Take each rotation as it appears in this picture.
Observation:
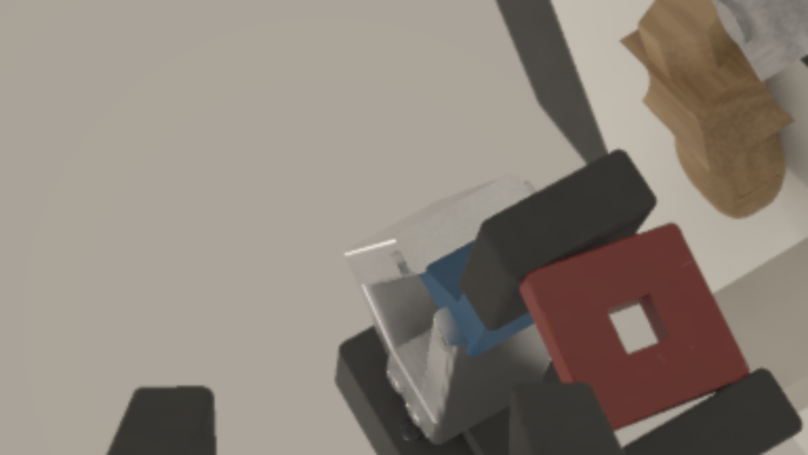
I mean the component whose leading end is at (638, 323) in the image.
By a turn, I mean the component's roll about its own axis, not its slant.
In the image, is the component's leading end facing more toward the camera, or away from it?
Toward

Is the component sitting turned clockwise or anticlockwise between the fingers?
Clockwise
